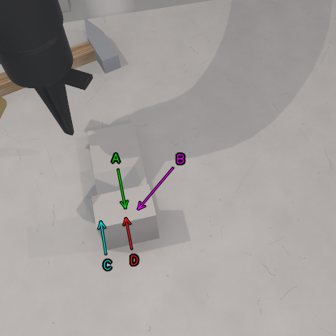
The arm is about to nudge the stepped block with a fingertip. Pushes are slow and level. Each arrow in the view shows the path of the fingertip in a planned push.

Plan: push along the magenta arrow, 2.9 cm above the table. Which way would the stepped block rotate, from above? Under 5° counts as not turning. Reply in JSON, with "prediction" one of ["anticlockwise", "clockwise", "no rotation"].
{"prediction": "clockwise"}
